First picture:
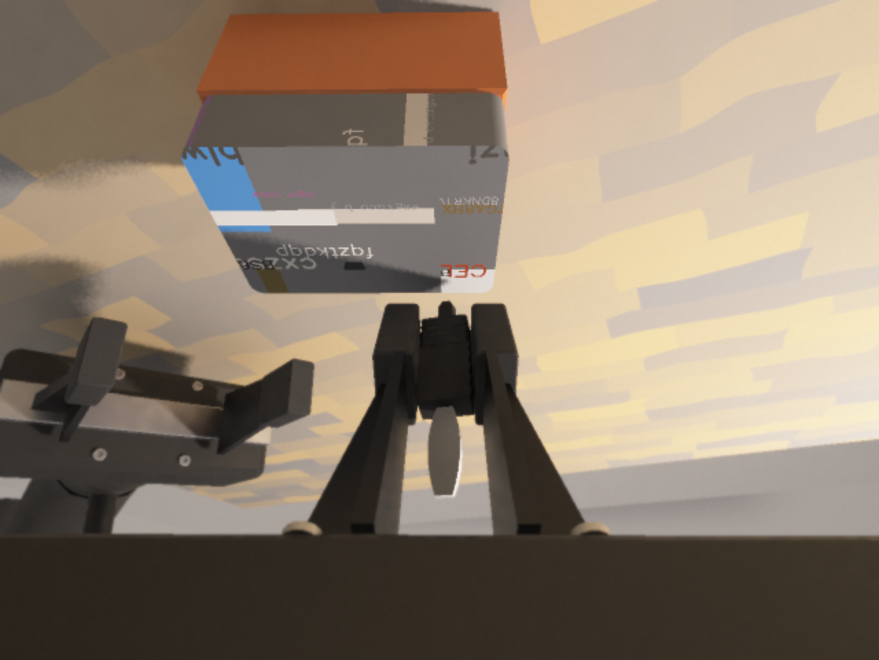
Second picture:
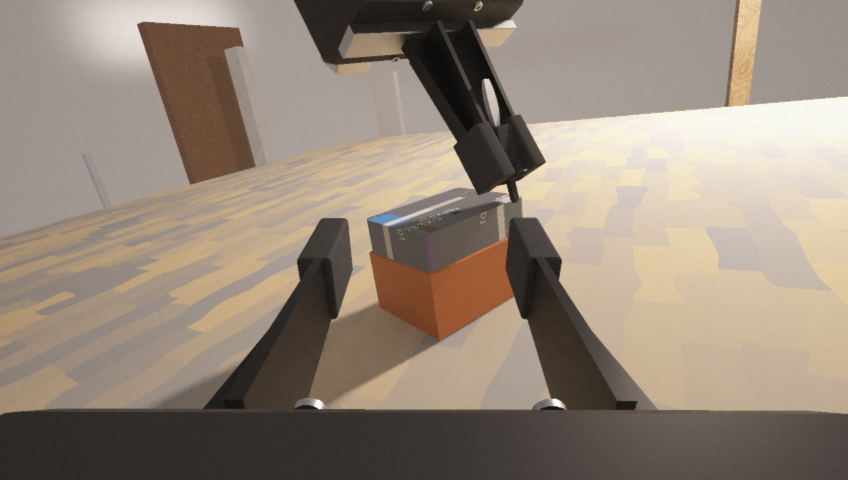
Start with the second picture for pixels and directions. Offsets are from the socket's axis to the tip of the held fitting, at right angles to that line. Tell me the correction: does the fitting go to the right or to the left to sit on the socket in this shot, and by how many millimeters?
To the left, 29.9 millimeters

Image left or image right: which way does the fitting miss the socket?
Image right

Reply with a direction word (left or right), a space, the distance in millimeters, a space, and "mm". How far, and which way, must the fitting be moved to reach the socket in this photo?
left 29.9 mm

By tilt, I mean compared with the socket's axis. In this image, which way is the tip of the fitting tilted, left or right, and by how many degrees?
Right, 9 degrees

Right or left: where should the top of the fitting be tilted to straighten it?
right

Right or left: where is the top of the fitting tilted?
left

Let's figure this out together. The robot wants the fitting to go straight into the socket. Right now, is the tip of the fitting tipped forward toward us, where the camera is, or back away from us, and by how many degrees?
Forward toward us, 8 degrees.

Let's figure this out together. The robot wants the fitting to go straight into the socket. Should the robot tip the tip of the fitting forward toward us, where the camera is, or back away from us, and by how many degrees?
Back away from us, 8 degrees.

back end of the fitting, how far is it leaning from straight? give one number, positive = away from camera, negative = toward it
+8°

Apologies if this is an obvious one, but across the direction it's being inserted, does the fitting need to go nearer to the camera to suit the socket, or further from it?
nearer

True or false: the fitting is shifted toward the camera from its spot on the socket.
False

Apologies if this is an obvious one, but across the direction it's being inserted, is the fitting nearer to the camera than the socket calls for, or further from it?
further
